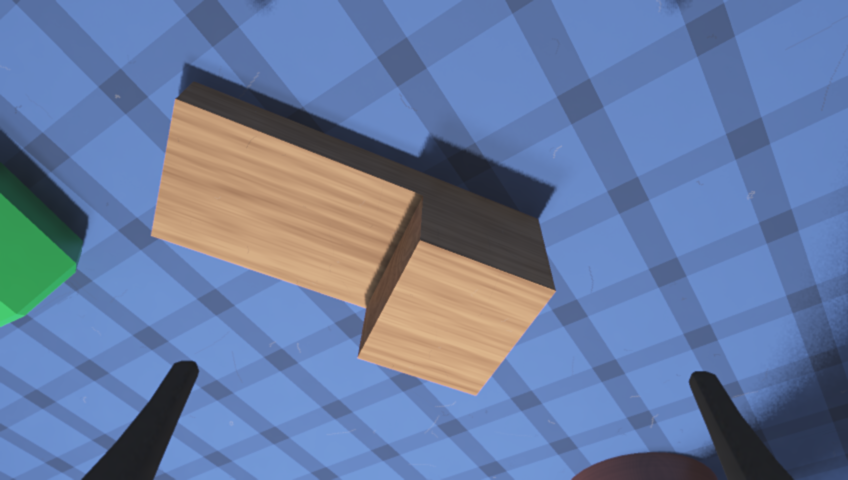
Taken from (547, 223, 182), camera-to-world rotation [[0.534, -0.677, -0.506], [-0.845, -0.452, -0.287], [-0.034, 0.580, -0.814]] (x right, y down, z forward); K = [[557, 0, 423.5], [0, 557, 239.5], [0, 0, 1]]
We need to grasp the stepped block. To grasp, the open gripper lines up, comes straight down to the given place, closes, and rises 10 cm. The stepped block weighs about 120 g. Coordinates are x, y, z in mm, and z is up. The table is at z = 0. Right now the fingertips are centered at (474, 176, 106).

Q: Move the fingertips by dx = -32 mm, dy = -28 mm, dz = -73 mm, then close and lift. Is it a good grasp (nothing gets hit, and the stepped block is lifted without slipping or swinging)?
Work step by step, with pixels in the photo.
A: Open fingertips: (318, 288) and (600, 293)
Their height above the table: 33 mm
Way in: clear.
The fingers overlap it by 10 mm from their tips.
They meet a corner or a slope.
That's too steep for friction to hold.
Answer: No.

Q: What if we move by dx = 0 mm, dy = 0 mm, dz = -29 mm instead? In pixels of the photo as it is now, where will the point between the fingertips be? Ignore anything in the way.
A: (441, 279)

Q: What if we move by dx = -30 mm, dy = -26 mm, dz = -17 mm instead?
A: (462, 421)

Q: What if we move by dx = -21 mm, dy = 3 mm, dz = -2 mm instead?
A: (376, 414)
